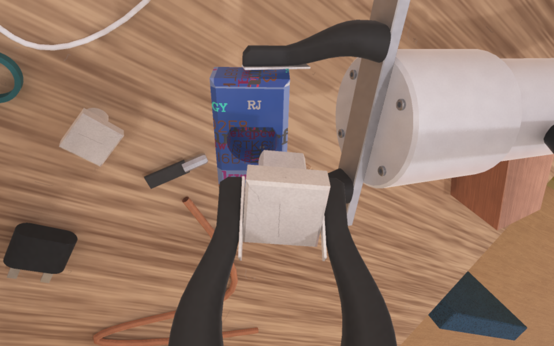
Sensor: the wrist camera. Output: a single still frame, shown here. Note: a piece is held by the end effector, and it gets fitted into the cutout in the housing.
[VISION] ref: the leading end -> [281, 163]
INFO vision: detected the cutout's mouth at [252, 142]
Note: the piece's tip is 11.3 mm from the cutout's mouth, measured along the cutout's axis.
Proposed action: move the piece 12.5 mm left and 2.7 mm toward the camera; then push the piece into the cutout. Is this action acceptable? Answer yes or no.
No. Twist the piece 5° counterclockwise, as seen from its tail end. Then make that move, and slide it straight in.
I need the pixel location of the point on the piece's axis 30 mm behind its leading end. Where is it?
[283, 211]
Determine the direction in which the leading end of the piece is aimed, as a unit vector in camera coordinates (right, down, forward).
[-0.01, -0.56, 0.83]
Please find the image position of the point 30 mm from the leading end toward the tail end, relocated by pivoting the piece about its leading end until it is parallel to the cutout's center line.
[283, 211]
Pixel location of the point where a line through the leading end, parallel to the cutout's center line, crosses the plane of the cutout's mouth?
[281, 148]
